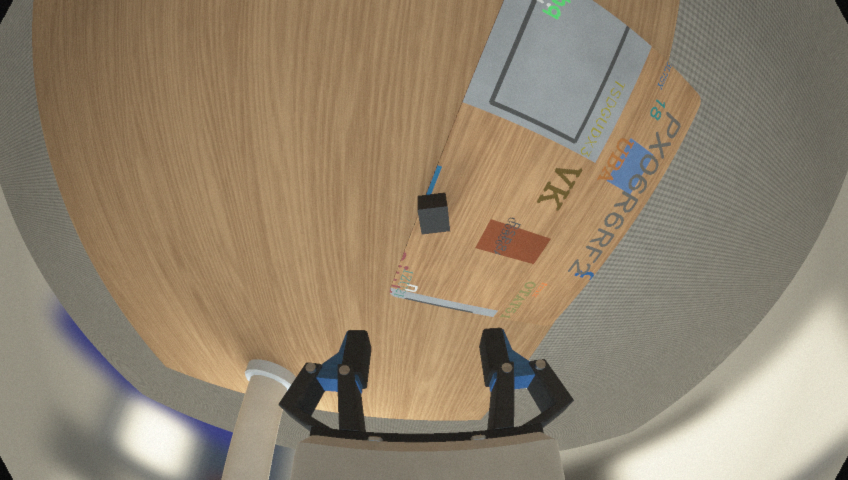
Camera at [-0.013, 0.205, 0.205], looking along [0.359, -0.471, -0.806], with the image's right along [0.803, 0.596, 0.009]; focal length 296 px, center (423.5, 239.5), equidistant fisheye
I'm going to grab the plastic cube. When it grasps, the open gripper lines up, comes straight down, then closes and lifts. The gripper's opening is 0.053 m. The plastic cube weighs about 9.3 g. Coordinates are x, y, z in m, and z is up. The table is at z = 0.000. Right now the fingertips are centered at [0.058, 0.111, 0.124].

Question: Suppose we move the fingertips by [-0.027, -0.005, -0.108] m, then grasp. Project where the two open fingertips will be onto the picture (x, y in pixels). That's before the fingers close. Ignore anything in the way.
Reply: [354, 205] and [425, 203]

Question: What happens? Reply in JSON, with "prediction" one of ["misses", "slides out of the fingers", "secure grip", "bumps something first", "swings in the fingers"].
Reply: {"prediction": "bumps something first"}
